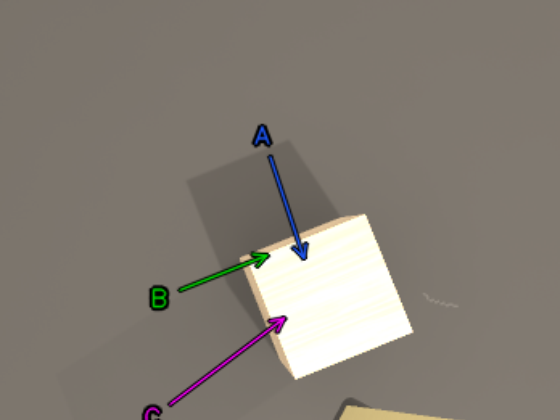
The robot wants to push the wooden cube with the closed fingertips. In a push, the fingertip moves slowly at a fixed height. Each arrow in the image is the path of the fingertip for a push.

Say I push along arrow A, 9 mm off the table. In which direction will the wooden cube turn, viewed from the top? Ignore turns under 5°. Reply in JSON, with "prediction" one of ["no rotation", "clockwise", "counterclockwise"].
{"prediction": "no rotation"}

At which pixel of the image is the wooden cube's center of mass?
(320, 292)

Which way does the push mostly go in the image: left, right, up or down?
down

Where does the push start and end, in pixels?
From (270, 156) to (303, 258)
